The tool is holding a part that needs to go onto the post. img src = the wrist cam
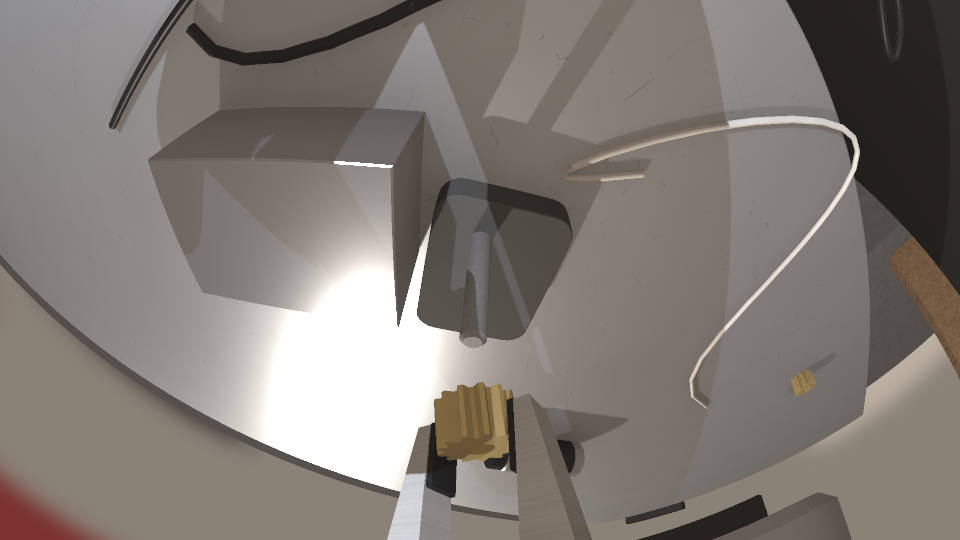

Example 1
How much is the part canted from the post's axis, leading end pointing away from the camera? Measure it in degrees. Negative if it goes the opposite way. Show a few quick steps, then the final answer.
If it were straight, the part would be seen about 63° from end-on
It's seen about 64° from end-on
Its back end leans 64 - 63 = 1° further from the camera, so its leading end points nearer to the camera
Answer: -1
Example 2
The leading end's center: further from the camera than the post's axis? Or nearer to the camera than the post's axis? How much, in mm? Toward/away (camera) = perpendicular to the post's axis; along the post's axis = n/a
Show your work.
Leading end at (474, 401), post at (472, 342)
Gap along the axis ≈ 14.6 mm
Pushed straight on, it lands at (476, 363)
Its miss has a component of 20.6 px further from the camera
Scale that way ≈ 1.74 px/mm
Offset = 20.6 / 1.74 = 11.8 mm
Answer: Further, 11.8 mm
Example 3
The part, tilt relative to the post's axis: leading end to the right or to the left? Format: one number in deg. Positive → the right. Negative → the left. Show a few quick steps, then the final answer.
Leading end at (474, 401)
10 mm back along its center line: (477, 430)
If it were straight, that would be at (472, 430)
The difference has a component of 5.3 px to the right
At about 3.33 px/mm, that's 5.3 / 3.33 = 1.6 mm
Its back end leans asin(1.6 / 10) = 9° that way, so its leading end points to the left
Answer: -9
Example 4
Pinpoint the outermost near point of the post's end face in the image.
(473, 336)
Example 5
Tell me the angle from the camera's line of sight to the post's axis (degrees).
54 degrees
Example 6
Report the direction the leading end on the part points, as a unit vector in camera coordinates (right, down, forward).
[-0.11, -0.69, 0.71]
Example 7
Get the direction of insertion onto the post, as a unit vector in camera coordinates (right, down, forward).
[0.05, -0.68, 0.73]
